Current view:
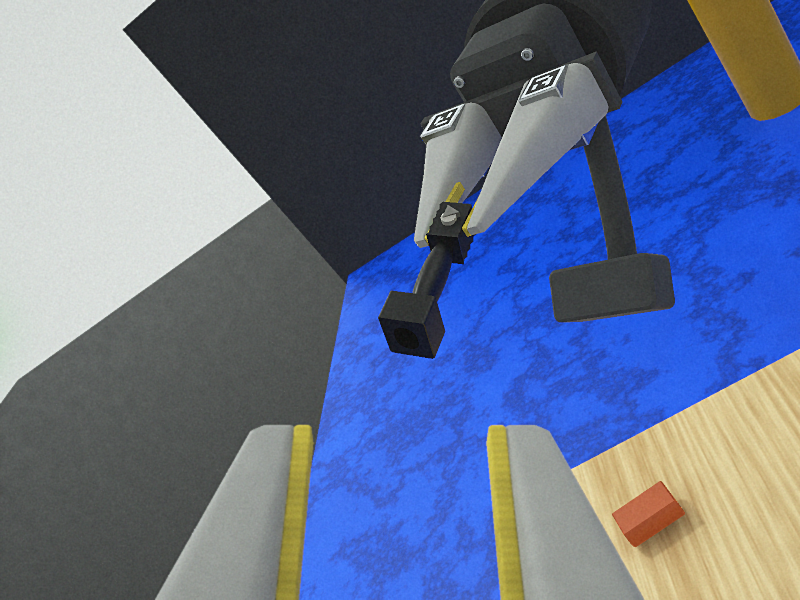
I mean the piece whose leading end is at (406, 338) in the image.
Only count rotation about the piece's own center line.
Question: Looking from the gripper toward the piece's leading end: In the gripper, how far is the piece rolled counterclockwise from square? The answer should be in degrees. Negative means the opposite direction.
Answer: +24.0
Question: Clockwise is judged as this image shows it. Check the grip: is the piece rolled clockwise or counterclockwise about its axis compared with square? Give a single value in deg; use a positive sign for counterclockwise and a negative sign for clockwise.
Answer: -24.0
